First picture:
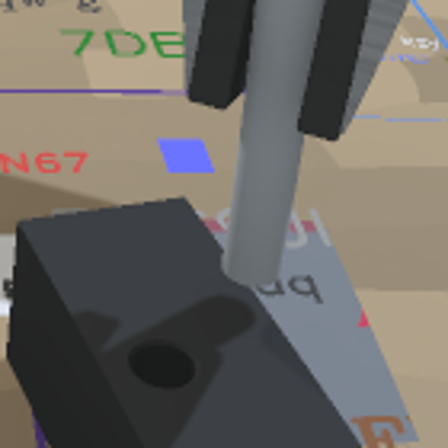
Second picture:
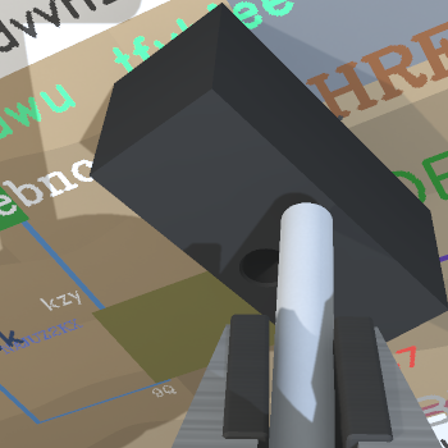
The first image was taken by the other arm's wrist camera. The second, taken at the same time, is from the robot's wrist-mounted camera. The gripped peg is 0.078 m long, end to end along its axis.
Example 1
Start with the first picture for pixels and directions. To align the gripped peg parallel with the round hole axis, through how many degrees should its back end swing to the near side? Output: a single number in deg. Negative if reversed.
-1

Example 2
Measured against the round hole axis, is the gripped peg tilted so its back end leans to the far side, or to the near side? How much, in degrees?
1° to the near side

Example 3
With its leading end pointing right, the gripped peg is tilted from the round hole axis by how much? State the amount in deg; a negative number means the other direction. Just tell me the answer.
2

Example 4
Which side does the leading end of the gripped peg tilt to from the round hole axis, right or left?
Right

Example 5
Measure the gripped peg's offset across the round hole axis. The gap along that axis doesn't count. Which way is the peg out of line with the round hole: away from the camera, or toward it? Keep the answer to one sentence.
It is out of line away from the camera.

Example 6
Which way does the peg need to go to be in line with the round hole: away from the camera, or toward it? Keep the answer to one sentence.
It needs to go toward the camera.
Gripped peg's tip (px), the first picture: [251, 267]
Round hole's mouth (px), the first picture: [164, 363]
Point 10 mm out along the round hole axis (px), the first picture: [171, 320]
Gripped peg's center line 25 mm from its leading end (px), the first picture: [269, 156]
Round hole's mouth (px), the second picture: [266, 268]
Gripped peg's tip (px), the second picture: [306, 221]
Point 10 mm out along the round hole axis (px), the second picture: [265, 299]
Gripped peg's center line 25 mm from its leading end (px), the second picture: [304, 310]
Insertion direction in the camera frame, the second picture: [0.01, -0.57, 0.82]
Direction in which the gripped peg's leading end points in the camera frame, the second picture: [0.05, -0.59, 0.81]
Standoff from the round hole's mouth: 9 mm
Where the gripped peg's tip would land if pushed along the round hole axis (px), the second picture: [306, 195]
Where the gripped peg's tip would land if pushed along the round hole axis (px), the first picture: [244, 303]

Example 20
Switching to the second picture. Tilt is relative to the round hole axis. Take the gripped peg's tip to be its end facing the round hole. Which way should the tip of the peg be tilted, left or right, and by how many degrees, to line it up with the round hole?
Left, 2 degrees

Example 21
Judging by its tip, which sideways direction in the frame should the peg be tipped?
Left
